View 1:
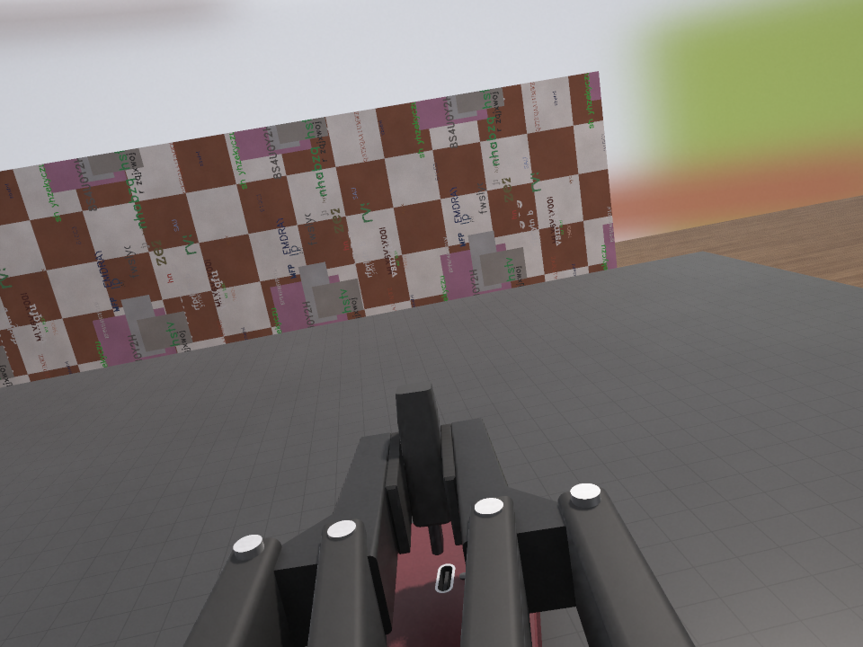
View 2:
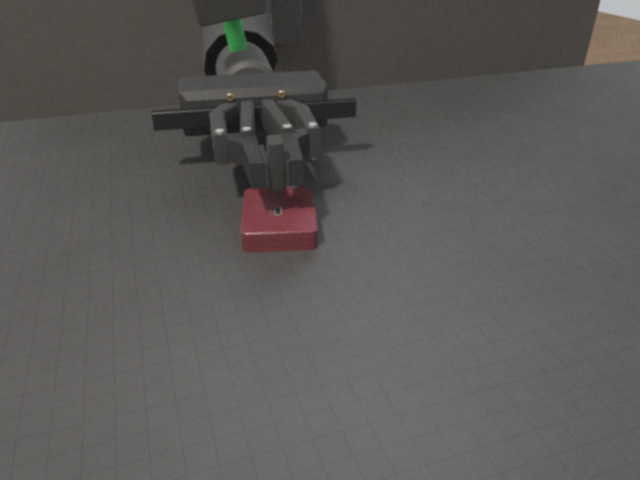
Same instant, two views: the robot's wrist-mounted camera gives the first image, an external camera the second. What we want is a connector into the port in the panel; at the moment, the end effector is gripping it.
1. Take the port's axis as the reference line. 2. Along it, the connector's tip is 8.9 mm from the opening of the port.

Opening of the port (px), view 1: [445, 578]
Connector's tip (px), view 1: [438, 546]
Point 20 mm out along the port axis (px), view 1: [430, 498]
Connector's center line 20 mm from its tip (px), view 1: [424, 457]
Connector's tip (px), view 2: [277, 195]
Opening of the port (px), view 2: [277, 210]
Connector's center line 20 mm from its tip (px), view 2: [275, 165]
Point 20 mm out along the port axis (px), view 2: [276, 178]
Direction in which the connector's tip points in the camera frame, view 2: [-0.02, 0.76, 0.65]
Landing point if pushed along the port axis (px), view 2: [277, 209]
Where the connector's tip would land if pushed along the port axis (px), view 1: [444, 581]
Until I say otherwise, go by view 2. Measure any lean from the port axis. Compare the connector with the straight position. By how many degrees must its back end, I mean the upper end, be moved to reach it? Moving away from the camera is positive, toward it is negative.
+9°
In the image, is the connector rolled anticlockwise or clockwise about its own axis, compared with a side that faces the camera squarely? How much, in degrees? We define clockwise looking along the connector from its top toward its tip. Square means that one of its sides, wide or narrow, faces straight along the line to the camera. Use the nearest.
Unclear from this view: probably between 10 deg clockwise and 21 deg anticlockwise. A closer look or another angle would help.
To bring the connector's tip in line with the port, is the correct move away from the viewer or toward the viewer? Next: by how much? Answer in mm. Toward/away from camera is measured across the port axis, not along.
1.2 mm toward
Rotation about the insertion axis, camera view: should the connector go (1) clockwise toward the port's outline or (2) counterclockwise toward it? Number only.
1
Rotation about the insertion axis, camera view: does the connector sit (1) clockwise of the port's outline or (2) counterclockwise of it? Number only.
2
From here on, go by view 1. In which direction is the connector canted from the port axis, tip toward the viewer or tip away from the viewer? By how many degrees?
9 deg toward
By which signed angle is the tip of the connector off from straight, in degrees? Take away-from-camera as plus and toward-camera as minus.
-9°
